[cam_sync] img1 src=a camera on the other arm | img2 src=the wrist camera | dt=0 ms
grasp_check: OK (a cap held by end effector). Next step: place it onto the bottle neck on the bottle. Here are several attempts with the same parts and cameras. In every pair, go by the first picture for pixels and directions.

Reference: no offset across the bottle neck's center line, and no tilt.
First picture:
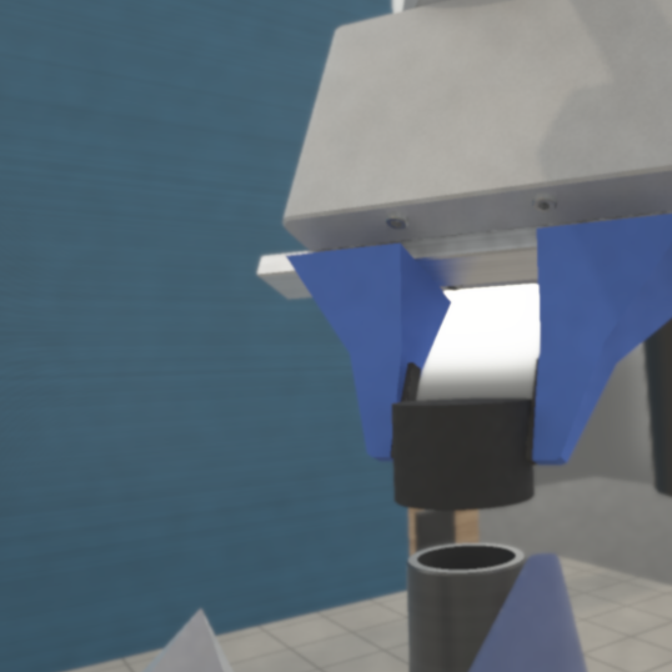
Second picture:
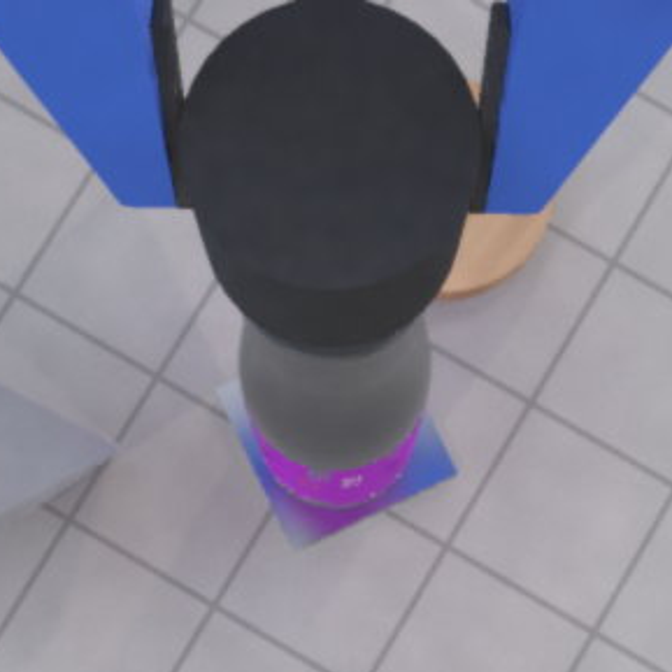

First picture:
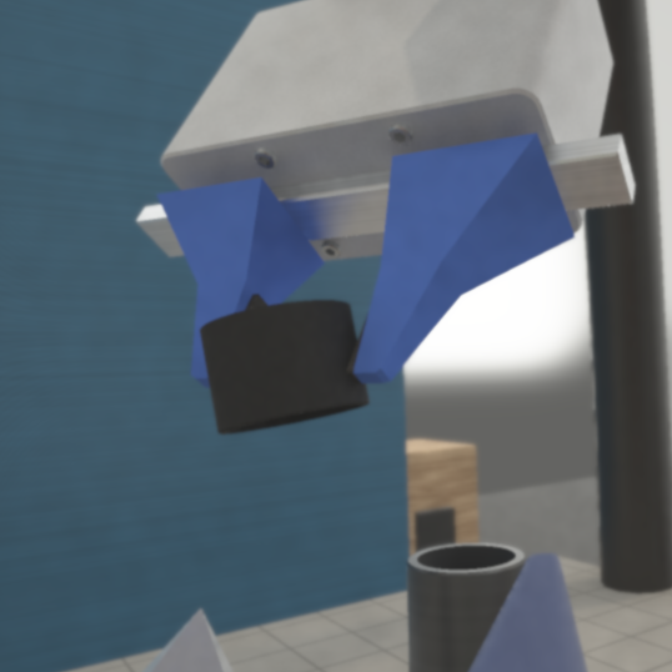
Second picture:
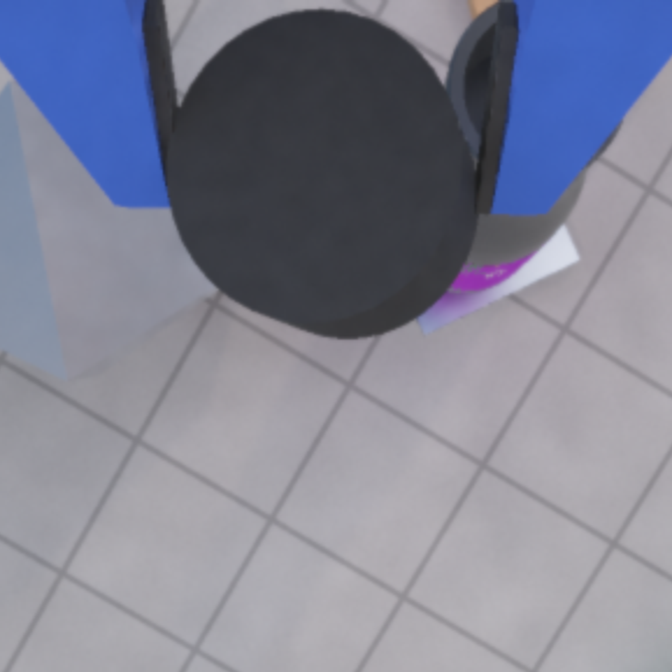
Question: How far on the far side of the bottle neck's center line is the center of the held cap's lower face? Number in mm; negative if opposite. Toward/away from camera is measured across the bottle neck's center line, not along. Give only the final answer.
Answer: -5.4
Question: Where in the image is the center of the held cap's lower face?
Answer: (296, 418)
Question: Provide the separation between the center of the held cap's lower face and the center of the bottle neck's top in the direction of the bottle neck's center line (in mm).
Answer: 29.3 mm

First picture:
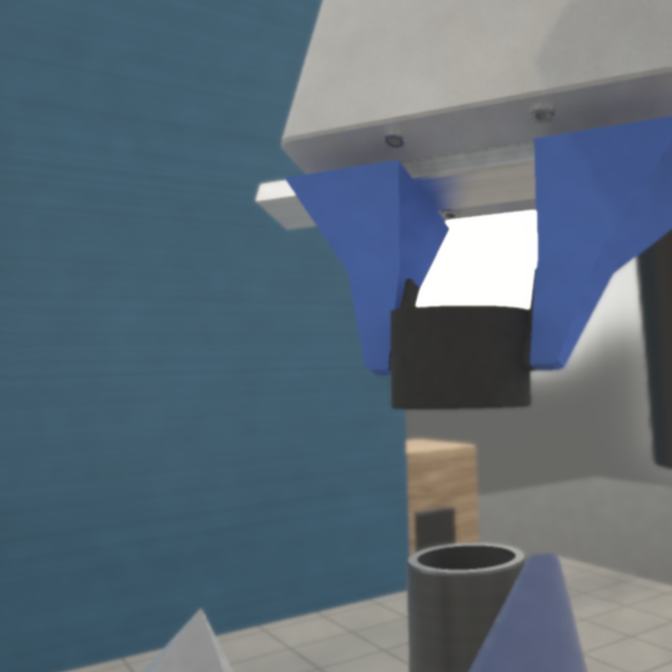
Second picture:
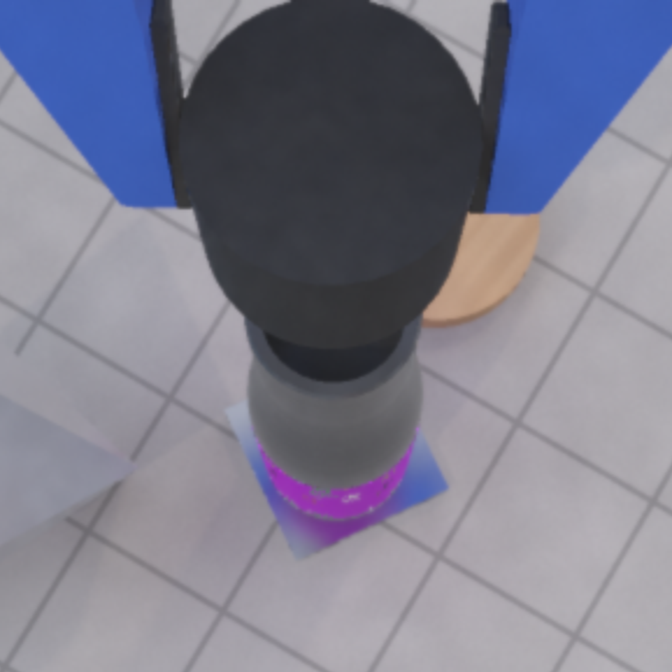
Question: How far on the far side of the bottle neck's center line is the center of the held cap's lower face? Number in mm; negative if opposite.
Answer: -0.1
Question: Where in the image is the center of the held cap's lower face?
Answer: (461, 406)
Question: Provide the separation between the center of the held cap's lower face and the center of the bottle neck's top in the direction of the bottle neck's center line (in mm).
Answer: 30.0 mm

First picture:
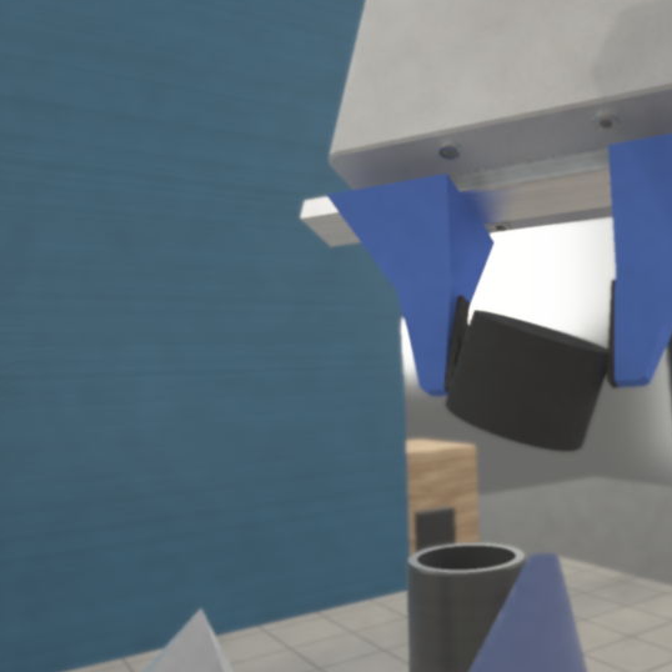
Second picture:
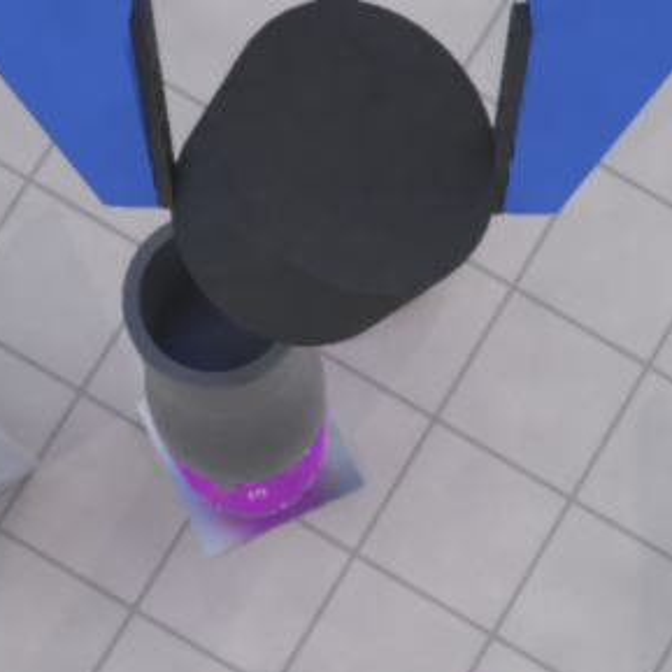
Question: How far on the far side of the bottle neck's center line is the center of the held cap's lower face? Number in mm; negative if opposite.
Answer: -4.2
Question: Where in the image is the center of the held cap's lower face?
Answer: (513, 424)
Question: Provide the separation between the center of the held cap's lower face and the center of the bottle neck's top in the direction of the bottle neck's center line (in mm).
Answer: 26.4 mm

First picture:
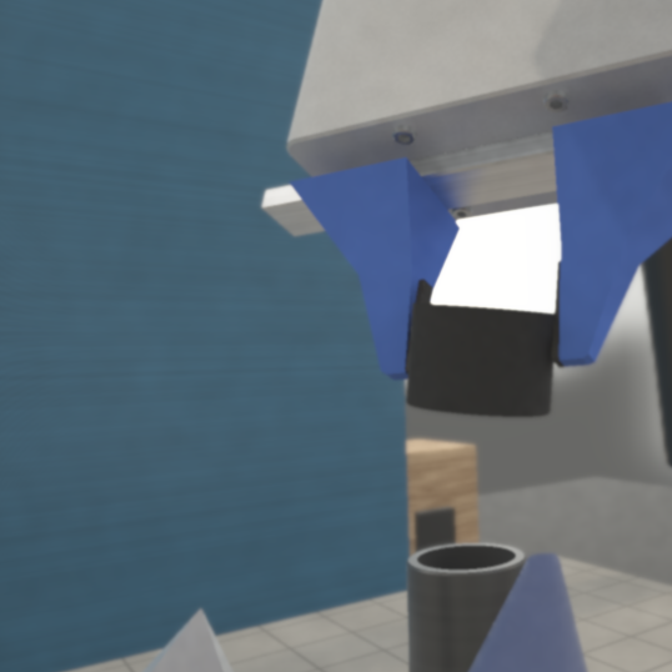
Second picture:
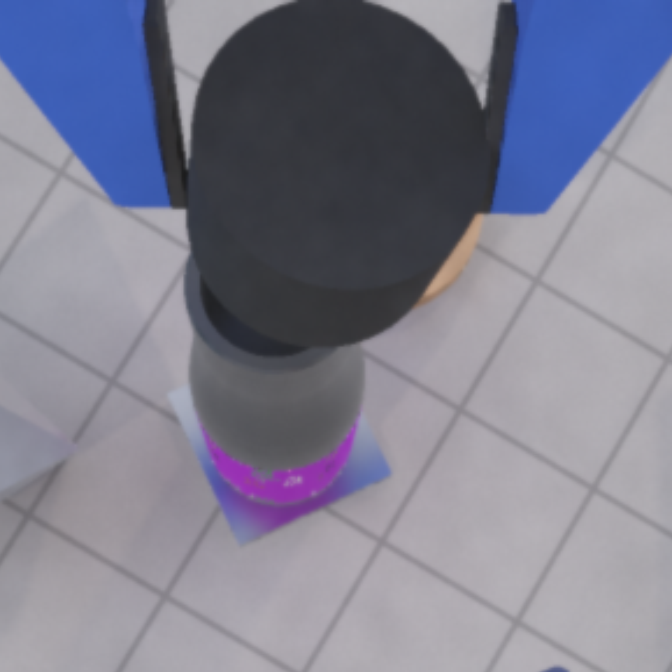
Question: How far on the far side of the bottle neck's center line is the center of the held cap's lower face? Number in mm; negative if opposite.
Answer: -5.0
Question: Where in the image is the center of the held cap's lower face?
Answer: (478, 408)
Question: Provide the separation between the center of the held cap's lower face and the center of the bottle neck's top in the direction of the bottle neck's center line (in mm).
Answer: 29.9 mm
